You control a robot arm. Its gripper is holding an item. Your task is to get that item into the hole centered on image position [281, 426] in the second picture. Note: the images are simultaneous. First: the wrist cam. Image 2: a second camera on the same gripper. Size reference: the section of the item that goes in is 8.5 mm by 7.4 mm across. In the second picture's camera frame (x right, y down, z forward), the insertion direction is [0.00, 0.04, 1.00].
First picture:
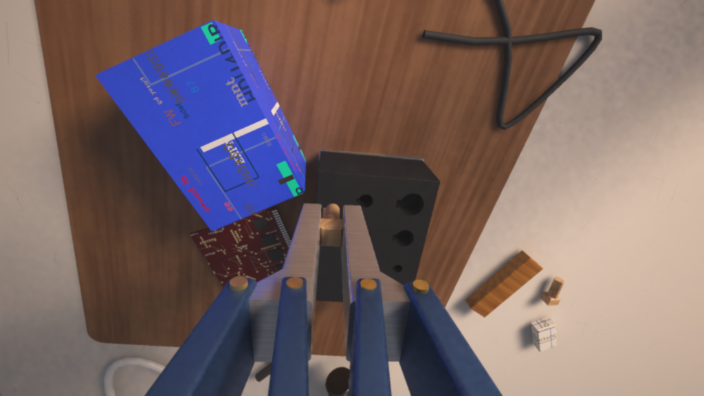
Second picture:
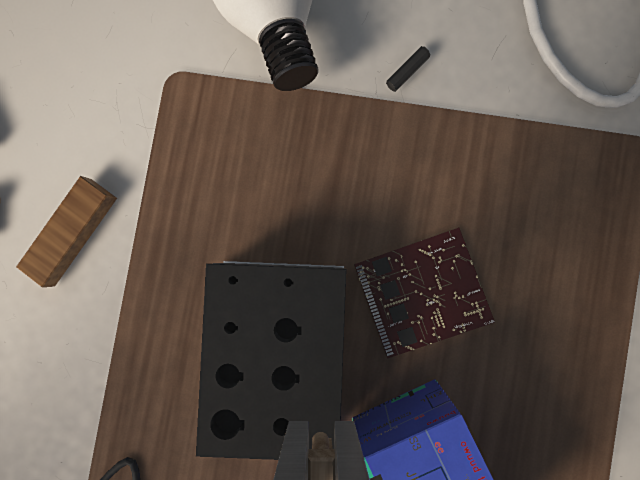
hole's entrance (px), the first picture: (365, 201)
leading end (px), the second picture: (320, 440)
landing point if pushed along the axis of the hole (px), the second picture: (320, 427)
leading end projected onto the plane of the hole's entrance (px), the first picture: (332, 199)
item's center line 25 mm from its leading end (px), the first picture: (331, 235)
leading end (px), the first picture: (332, 210)
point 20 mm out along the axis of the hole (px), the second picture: (276, 446)
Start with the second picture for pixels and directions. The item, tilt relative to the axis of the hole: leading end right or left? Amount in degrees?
left, 1.0 deg
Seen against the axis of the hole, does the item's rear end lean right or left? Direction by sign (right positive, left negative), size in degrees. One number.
1.0
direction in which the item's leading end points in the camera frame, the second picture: [-0.02, 0.04, 1.00]
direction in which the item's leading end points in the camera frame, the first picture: [-0.03, -0.43, 0.90]
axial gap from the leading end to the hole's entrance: 13.3 mm
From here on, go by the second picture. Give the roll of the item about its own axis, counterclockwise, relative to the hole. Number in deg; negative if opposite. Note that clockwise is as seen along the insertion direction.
2.3
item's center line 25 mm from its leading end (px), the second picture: (321, 470)
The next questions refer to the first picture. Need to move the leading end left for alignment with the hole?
no
